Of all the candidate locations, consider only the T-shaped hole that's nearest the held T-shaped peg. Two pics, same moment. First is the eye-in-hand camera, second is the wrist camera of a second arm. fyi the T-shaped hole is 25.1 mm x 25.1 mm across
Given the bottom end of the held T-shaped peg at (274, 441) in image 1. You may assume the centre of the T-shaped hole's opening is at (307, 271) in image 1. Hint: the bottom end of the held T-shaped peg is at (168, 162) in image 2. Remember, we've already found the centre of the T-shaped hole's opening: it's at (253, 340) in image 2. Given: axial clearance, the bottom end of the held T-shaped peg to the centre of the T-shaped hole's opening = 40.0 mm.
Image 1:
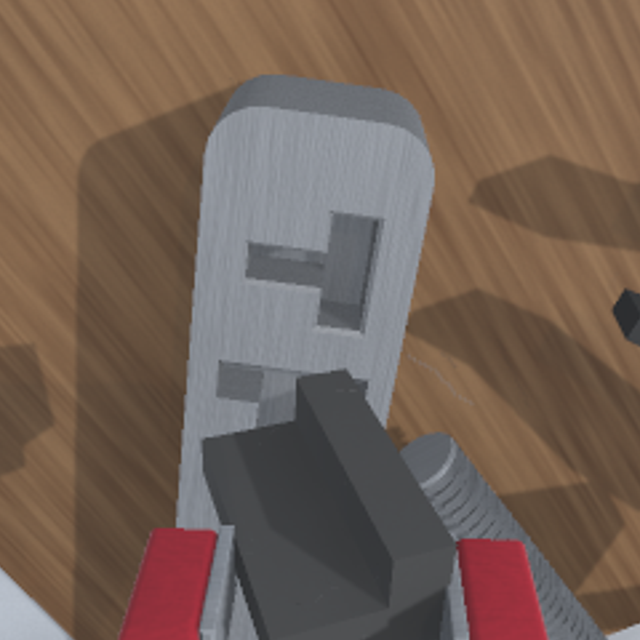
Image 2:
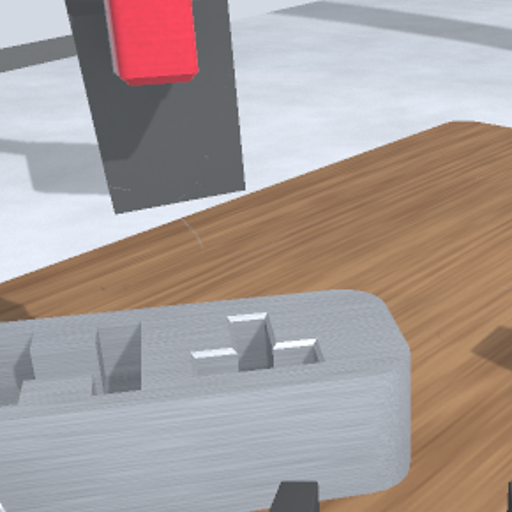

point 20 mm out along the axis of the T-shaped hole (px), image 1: (302, 316)
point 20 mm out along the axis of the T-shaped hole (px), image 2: (246, 254)
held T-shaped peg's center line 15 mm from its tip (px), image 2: (157, 98)
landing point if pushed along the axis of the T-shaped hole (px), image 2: (189, 343)
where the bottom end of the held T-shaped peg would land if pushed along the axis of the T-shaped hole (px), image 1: (290, 328)
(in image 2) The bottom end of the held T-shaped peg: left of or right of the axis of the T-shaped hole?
left
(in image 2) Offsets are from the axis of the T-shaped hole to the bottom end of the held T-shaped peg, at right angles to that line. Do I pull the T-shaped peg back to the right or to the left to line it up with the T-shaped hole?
right
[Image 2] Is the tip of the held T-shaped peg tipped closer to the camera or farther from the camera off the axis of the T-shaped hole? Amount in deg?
farther, 22°
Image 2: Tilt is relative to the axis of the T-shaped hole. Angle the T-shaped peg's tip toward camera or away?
toward
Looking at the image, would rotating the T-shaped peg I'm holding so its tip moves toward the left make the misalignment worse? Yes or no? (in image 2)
No
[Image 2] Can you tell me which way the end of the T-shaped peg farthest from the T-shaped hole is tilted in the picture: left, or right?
Left
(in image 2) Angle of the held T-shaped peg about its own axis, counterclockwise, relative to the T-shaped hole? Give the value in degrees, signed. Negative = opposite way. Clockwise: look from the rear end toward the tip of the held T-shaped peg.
7
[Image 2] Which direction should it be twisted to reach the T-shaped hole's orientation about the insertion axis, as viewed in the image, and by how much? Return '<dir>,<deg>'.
clockwise,7
